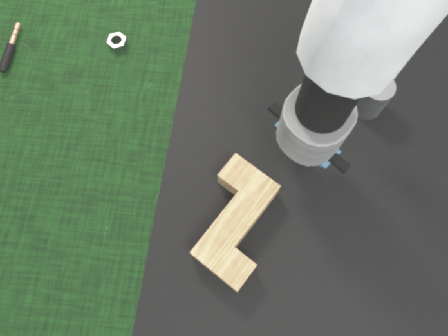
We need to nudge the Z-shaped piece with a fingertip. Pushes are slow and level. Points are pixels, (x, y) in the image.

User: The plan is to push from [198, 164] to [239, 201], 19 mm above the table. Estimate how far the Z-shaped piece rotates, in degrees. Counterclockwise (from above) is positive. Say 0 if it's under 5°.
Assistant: -13
